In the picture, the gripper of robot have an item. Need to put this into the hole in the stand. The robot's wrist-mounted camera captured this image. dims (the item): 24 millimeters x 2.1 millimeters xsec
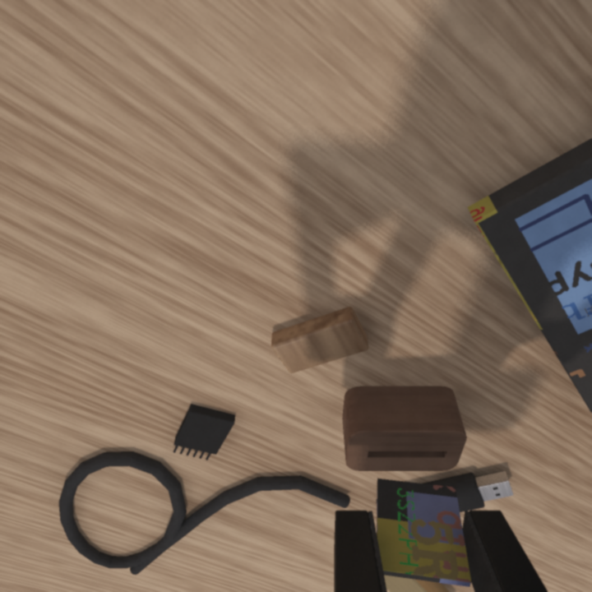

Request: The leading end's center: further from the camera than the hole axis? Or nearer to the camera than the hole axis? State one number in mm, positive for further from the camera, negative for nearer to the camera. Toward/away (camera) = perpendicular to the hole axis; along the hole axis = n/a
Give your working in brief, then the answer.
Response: Leading end at x=415, y=484, hole at x=406, y=454
Gap along the axis ≈ 9.2 mm
Pushed straight in, it lands at x=410, y=458
Its miss has a component of 4.6 px further from the camera
Scale that way ≈ 1.7 px/mm
Offset = 4.6 / 1.7 = 2.7 mm
Final answer: 2.7
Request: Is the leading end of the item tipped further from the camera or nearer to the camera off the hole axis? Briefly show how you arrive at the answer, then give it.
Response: If it were straight, the item would be seen about 61° from end-on
It's seen about 46° from end-on
Its back end leans 61 - 46 = 15° nearer to the camera, so its leading end points further from the camera
Final answer: Further
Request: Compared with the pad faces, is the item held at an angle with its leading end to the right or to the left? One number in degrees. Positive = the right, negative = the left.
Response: 8
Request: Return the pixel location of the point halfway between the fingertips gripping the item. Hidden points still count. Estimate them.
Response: x=416, y=529
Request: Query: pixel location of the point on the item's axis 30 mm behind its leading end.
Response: x=422, y=571
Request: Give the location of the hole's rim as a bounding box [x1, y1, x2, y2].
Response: [367, 451, 447, 457]
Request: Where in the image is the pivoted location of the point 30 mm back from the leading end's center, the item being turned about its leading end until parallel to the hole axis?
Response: x=434, y=587
